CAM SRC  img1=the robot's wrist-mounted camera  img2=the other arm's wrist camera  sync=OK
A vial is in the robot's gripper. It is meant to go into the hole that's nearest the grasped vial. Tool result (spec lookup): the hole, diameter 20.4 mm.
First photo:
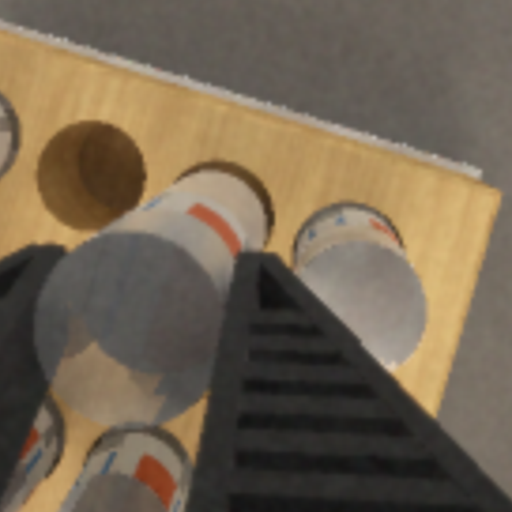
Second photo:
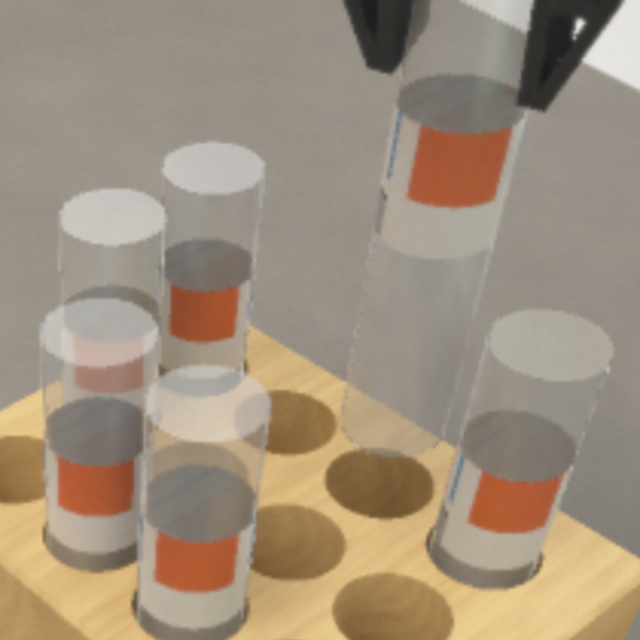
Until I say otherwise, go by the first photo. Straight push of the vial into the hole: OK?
Yes. It's lined up and straight, so guide it straight in.
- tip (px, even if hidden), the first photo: (211, 226)
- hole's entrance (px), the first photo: (217, 217)
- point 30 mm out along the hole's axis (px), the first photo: (200, 241)
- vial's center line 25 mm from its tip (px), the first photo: (193, 248)
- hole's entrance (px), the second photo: (379, 482)
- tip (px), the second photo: (391, 428)
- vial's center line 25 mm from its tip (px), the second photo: (418, 303)
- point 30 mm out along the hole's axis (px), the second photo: (410, 344)
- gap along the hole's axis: 12.6 mm
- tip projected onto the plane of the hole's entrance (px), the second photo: (379, 482)
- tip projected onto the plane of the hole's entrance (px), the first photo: (217, 217)
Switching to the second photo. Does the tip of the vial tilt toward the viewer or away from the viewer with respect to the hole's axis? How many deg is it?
0°
